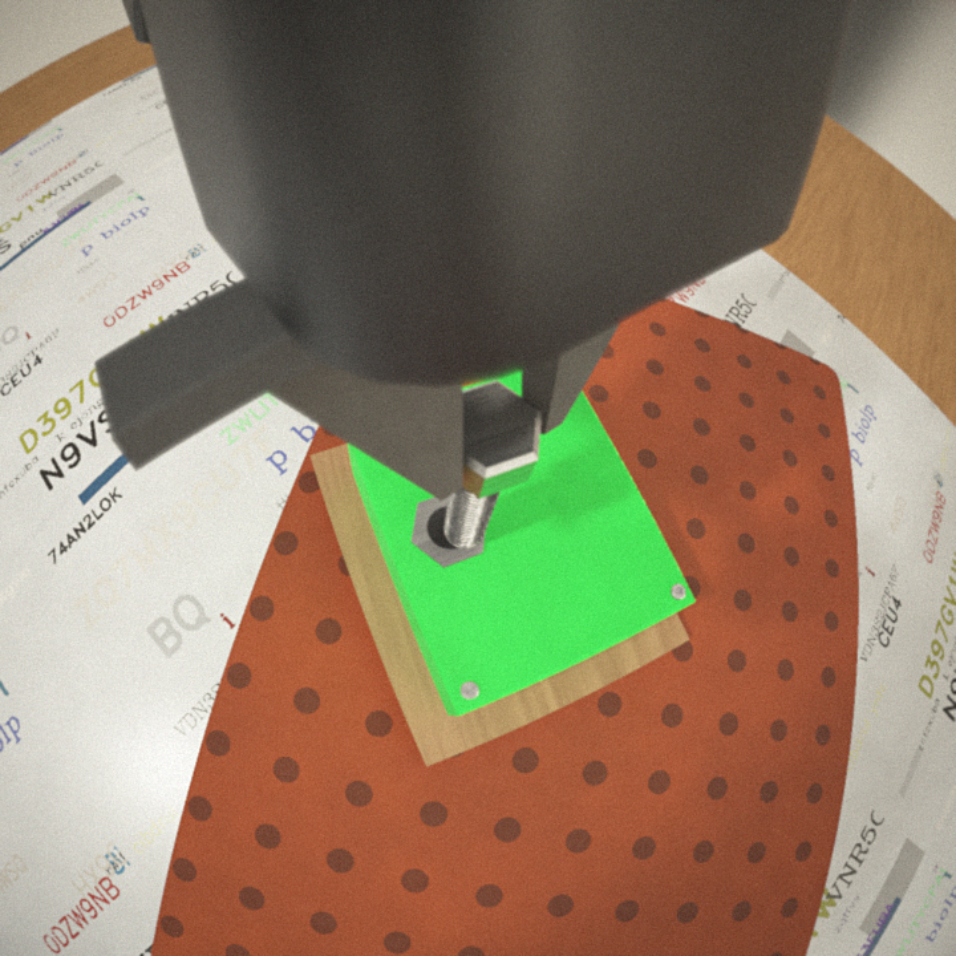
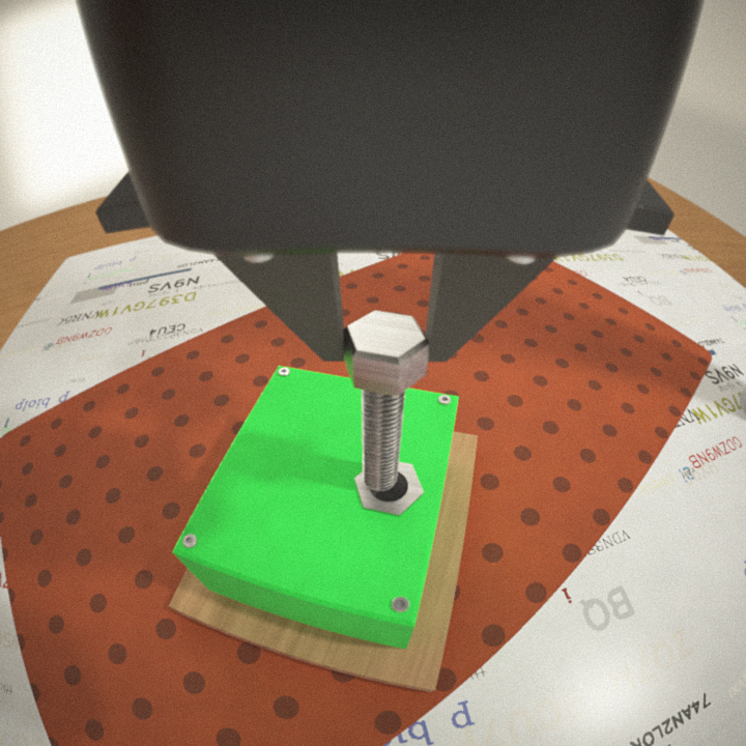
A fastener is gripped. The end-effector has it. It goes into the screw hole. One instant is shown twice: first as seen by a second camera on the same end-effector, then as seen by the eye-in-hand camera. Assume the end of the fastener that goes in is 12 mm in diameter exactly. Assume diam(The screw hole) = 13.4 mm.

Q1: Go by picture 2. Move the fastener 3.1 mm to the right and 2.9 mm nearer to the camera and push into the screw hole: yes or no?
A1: Yes. It's already straight, so go ahead.
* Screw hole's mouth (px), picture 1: (449, 527)
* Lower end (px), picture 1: (464, 529)
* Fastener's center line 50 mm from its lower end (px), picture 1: (484, 452)
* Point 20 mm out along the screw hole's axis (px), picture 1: (455, 501)
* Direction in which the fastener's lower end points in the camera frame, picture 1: [-0.11, 0.41, 0.91]
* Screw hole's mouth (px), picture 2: (388, 485)
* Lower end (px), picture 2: (380, 477)
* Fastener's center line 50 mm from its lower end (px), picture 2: (384, 369)
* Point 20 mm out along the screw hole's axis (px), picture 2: (390, 450)
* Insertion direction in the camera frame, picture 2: [0.01, 0.74, 0.68]
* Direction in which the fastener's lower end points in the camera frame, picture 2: [-0.01, 0.74, 0.68]
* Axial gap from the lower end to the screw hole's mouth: 0.3 mm
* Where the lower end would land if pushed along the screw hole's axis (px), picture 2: (380, 478)
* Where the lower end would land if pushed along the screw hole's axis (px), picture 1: (463, 529)
